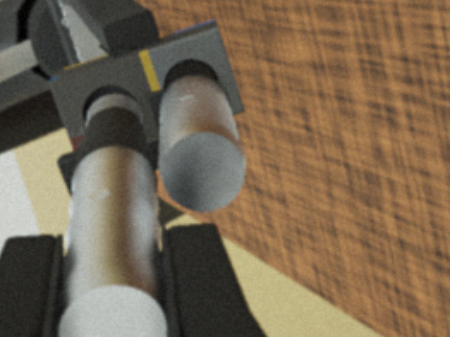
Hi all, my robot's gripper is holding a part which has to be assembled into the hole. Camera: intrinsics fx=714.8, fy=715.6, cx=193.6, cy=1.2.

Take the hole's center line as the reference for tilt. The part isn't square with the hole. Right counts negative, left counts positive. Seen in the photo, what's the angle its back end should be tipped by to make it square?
6°

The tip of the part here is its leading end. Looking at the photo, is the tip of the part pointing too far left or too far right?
It's pointing too far left.

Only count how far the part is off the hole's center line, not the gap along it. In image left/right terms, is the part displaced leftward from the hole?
No

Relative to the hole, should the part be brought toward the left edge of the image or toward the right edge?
It should be brought toward the left edge.

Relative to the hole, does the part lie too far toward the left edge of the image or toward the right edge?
It lies too far toward the right edge.

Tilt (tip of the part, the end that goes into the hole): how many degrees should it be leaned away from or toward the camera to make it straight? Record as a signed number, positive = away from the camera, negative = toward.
6°

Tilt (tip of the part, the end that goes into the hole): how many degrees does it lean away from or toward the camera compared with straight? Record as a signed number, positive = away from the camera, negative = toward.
-6°

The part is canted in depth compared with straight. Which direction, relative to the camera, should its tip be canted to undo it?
Away from the camera

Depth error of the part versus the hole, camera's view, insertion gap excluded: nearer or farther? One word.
nearer

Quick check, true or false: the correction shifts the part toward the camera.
False
